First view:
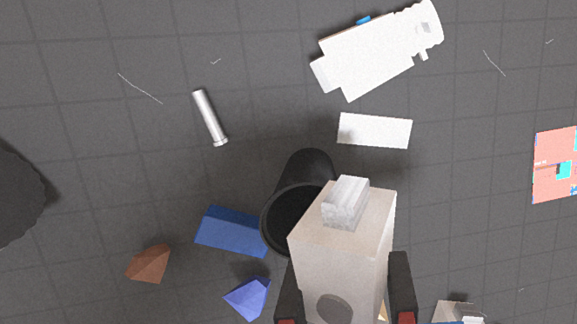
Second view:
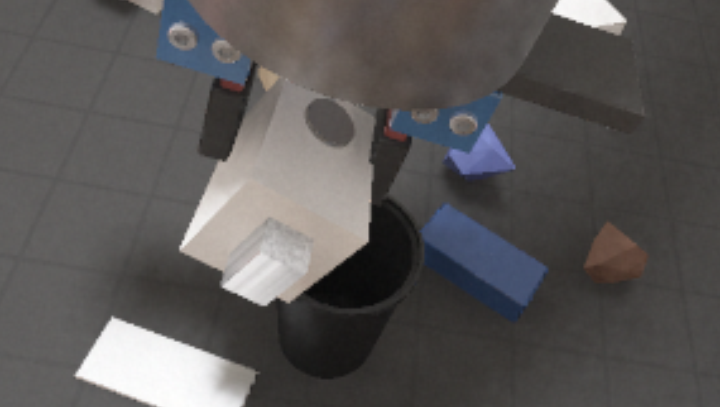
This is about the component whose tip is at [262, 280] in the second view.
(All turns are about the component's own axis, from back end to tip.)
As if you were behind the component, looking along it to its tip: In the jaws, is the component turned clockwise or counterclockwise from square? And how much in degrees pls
Counterclockwise, 19 degrees
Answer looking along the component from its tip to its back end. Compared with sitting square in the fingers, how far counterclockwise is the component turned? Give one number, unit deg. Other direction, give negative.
-19
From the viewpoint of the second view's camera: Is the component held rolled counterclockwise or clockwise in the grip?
Clockwise
